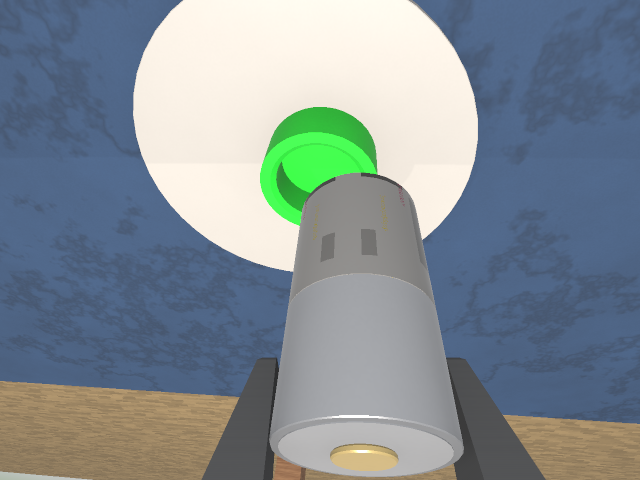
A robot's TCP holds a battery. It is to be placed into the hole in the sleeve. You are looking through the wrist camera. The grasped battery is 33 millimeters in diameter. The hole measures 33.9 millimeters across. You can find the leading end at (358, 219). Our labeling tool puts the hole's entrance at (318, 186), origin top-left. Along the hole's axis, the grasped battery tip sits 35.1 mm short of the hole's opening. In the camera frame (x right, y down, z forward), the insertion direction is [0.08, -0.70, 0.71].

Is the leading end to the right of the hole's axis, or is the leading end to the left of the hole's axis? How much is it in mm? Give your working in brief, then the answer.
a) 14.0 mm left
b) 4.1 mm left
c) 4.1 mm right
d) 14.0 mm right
Leading end at (358, 219), hole at (318, 186)
Gap along the axis ≈ 35.1 mm
Pushed straight in, it lands at (358, 154)
Its miss has a component of 37.4 px to the right
Scale that way ≈ 2.67 px/mm
Offset = 37.4 / 2.67 = 14.0 mm
So: d
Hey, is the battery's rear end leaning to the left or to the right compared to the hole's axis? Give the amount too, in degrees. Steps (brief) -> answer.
Leading end at (358, 219)
50 mm back along its center line: (362, 390)
If it were straight, that would be at (356, 390)
The difference has a component of 5.4 px to the right
At about 5.18 px/mm, that's 5.4 / 5.18 = 1.0 mm
Its rear end leans asin(1.0 / 50) = 1° that way, so its leading end points to the left
So: Right, 1°
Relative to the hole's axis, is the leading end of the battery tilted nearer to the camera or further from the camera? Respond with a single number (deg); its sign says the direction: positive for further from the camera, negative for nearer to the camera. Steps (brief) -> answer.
Leading end at (358, 219)
50 mm back along its center line: (362, 390)
If it were straight, that would be at (356, 390)
The difference has a component of 0.3 px nearer to the camera
At about 2.22 px/mm, that's 0.3 / 2.22 = 0.1 mm
Its rear end leans asin(0.1 / 50) = 0° that way
So: 0
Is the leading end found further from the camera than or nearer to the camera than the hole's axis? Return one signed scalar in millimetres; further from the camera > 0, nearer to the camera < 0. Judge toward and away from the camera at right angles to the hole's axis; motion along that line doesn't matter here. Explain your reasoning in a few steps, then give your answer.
Leading end at (358, 219), hole at (318, 186)
Gap along the axis ≈ 35.1 mm
Pushed straight in, it lands at (358, 154)
Its miss has a component of 34.5 px nearer to the camera
Scale that way ≈ 2.25 px/mm
Offset = 34.5 / 2.25 = 15.3 mm
So: -15.3
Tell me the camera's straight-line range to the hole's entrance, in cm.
14.4 cm
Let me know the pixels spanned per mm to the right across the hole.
2.6
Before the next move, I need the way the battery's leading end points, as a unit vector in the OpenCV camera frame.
[0.06, -0.70, 0.71]
